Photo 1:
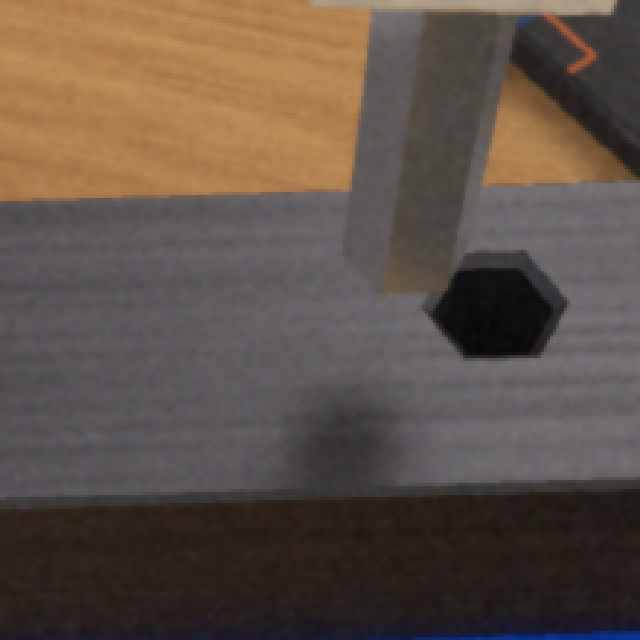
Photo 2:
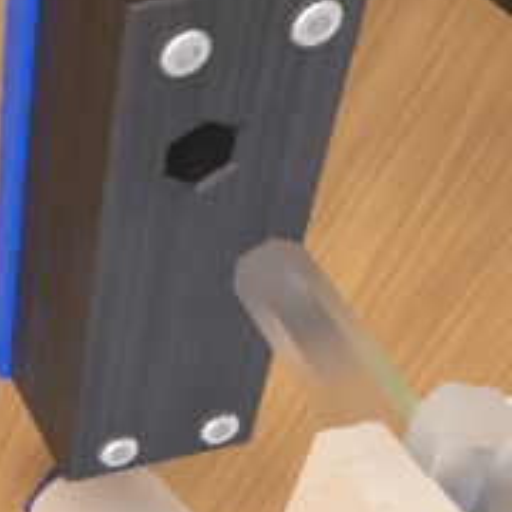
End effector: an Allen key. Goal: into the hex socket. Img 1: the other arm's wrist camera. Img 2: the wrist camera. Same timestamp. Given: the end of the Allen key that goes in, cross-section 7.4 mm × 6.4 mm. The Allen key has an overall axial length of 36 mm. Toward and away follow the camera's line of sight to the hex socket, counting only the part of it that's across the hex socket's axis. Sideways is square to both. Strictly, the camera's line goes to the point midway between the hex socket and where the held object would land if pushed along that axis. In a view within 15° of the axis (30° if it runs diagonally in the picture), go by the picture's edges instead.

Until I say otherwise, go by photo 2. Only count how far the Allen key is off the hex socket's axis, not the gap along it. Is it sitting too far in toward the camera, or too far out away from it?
Too far out away from it
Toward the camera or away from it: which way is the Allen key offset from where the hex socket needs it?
Away
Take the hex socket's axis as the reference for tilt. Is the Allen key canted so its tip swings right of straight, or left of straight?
Right
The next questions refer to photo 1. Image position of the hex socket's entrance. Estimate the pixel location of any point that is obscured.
[495, 304]
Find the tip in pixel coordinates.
[405, 253]
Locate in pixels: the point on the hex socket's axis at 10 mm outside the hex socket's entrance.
[522, 202]
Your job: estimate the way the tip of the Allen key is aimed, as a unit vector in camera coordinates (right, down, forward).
[0.02, 0.44, 0.90]
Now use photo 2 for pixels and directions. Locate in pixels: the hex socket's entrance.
[204, 157]
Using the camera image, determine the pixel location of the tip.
[265, 263]
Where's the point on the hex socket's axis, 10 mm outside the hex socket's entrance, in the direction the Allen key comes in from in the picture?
[251, 216]
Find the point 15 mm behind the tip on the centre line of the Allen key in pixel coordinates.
[338, 366]
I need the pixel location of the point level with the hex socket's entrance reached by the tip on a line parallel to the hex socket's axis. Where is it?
[221, 207]
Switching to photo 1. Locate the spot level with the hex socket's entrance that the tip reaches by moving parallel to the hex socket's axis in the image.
[387, 347]
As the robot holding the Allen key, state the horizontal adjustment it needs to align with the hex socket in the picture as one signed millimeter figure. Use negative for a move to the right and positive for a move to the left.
-6 mm
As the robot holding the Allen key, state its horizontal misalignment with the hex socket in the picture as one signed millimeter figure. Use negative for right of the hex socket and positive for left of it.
+6 mm
